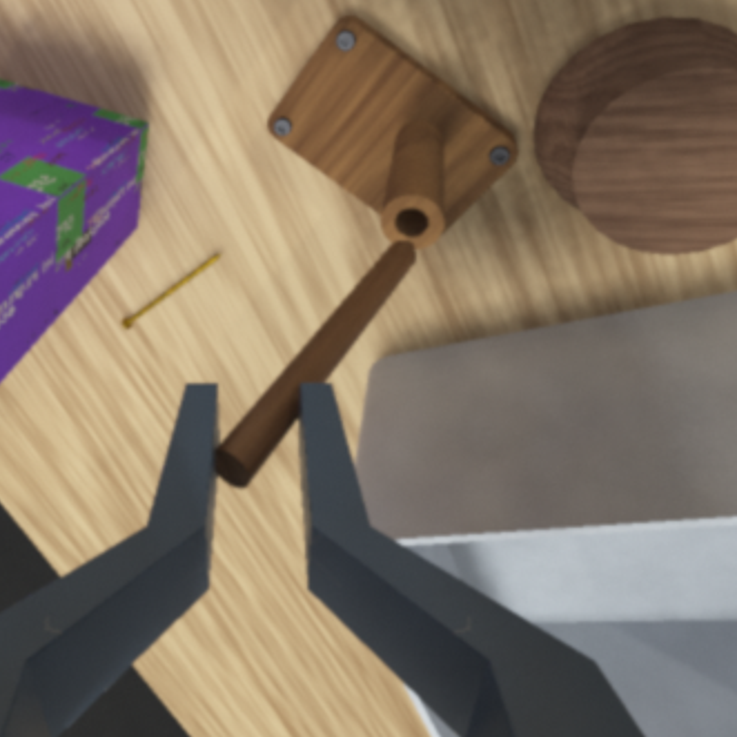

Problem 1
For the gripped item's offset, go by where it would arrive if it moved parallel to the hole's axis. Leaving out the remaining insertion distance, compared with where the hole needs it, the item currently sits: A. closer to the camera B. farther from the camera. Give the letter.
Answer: A
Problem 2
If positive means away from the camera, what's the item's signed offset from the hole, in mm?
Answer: -4.1 mm
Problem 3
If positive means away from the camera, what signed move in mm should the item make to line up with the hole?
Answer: +4.1 mm
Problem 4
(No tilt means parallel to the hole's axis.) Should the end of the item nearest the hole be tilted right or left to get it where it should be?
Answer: left
